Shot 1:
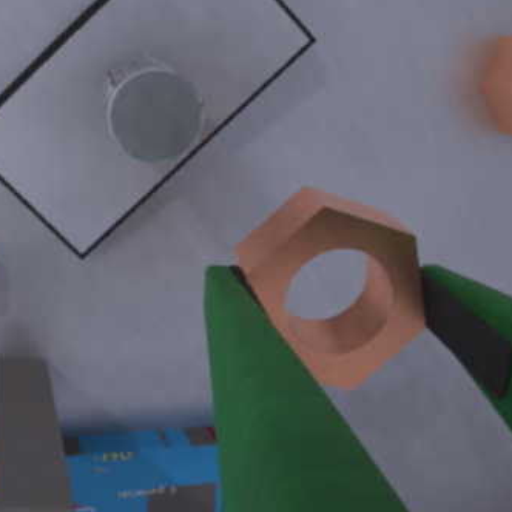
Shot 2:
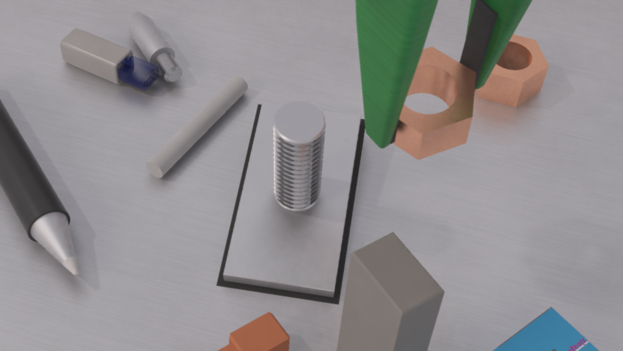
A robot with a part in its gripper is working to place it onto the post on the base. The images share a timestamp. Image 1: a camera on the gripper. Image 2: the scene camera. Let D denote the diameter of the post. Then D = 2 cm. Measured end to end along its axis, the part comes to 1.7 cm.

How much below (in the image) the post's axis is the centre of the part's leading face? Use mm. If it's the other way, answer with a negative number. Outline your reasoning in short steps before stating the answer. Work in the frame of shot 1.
Leading end at (319, 272), post at (156, 116)
Gap along the axis ≈ 9.3 mm
Pushed straight on, it lands at (307, 258)
Its miss has a component of 141.5 px toward the bottom of the picture
Scale that way ≈ 4.79 px/mm
Offset = 141.5 / 4.79 = 29.5 mm
Final answer: 29.5

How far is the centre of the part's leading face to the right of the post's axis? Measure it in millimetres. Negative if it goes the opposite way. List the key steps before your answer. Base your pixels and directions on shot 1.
Leading end at (319, 272), post at (156, 116)
Gap along the axis ≈ 9.3 mm
Pushed straight on, it lands at (307, 258)
Its miss has a component of 158.4 px right
Scale that way ≈ 4.79 px/mm
Offset = 158.4 / 4.79 = 33.1 mm
Final answer: 33.1

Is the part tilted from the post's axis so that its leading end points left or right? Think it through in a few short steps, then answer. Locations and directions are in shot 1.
Leading end at (319, 272)
10 mm back along its center line: (330, 289)
If it were straight, that would be at (334, 289)
The difference has a component of 3.2 px left
At about 4.93 px/mm, that's 3.2 / 4.93 = 0.6 mm
Its rear end leans asin(0.6 / 10) = 3° that way, so its leading end points right
Final answer: right
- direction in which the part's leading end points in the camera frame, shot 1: [0.07, -0.30, 0.95]
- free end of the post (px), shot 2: (299, 120)
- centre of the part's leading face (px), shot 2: (423, 116)
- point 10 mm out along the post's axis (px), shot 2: (300, 104)
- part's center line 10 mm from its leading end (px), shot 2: (425, 100)
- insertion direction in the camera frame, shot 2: [-0.03, 0.53, 0.85]
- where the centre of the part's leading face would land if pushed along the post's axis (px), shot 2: (419, 131)

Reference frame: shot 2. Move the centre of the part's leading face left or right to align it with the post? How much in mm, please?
44.3 mm left
